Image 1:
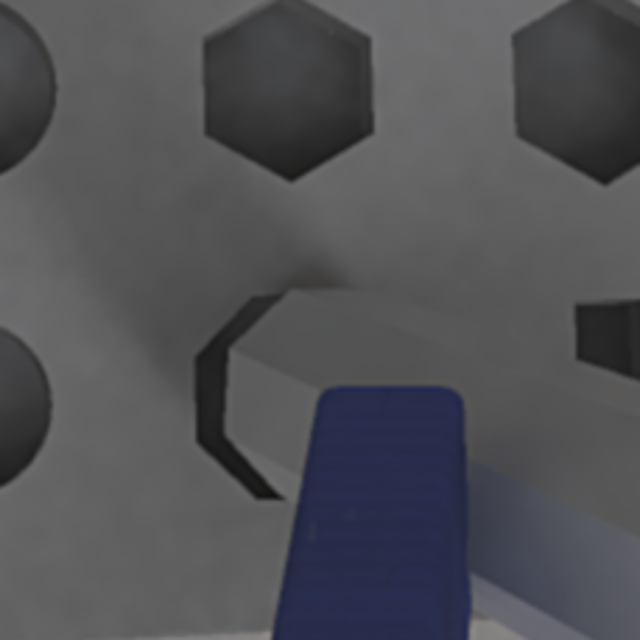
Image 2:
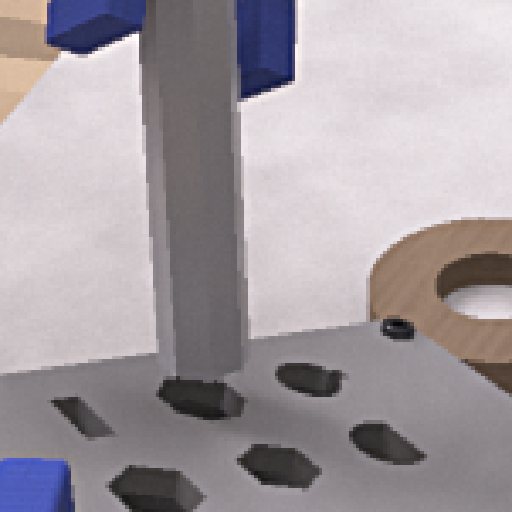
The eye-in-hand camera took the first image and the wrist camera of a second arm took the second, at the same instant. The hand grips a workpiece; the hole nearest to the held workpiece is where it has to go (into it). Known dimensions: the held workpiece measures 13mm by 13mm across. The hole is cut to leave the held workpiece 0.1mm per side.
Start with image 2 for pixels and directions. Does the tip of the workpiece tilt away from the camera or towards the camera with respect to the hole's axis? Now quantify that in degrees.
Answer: 3° towards
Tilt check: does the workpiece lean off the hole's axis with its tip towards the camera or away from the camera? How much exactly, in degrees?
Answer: 3° towards
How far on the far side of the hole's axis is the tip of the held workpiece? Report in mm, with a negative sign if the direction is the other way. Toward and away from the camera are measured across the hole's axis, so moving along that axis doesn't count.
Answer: -0.6
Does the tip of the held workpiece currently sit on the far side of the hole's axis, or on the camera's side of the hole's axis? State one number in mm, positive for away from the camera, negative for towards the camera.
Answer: -0.6
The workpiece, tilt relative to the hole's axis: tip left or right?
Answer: Right
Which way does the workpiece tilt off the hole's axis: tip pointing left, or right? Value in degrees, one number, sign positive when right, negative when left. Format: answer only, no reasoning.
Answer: 14
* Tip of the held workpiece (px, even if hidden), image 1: (323, 390)
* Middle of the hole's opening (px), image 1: (297, 396)
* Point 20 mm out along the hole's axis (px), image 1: (345, 381)
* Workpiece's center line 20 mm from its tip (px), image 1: (429, 439)
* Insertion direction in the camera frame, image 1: [-0.26, 0.14, 0.95]
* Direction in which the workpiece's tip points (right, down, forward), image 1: [-0.41, -0.05, 0.91]
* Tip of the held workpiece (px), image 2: (204, 364)
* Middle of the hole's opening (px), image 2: (201, 397)
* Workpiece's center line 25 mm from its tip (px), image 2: (196, 207)
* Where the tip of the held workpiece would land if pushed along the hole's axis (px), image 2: (197, 398)
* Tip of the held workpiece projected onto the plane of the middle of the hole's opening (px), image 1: (309, 394)
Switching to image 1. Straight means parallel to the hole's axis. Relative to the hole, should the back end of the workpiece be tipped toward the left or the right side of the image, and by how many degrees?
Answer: Toward the left side, 9 degrees
